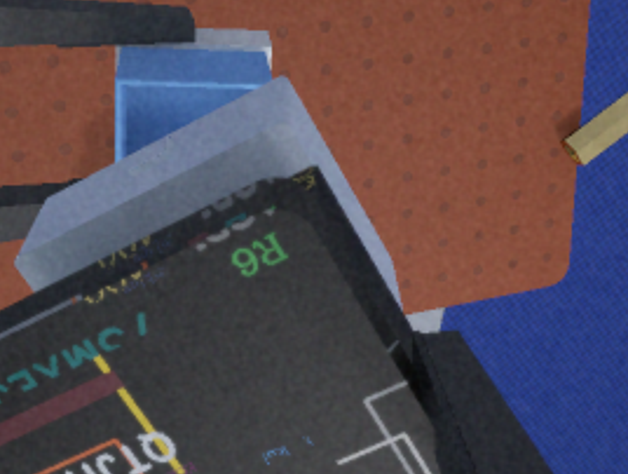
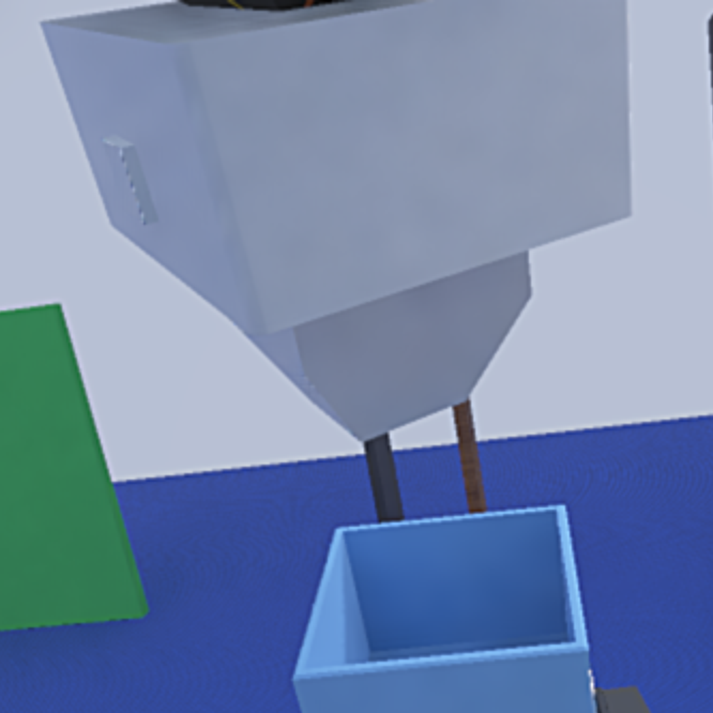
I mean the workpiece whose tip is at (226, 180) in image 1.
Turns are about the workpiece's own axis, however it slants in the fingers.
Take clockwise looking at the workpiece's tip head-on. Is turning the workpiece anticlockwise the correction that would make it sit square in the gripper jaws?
Yes
